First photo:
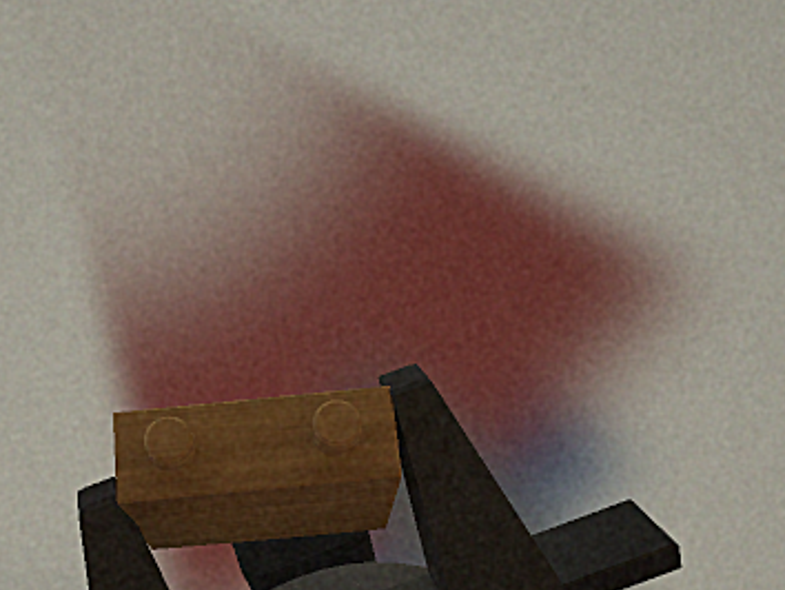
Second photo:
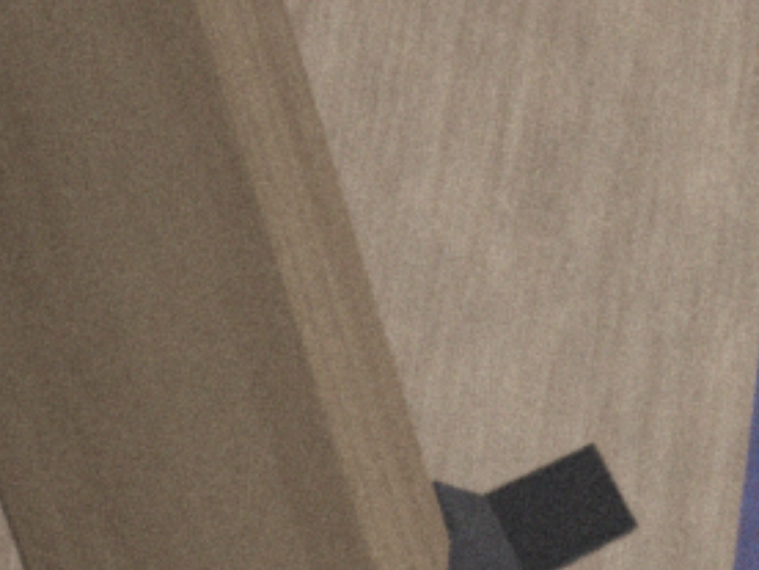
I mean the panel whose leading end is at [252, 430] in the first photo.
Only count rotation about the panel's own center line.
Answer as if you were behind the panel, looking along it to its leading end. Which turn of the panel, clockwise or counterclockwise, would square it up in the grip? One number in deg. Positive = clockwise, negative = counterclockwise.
+15
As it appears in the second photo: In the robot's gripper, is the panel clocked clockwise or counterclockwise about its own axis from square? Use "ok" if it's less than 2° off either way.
Counterclockwise
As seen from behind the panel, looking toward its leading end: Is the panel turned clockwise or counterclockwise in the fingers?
Counterclockwise
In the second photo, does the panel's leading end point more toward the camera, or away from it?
Away
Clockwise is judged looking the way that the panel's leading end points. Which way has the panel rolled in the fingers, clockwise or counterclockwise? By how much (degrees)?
Counterclockwise, 15°
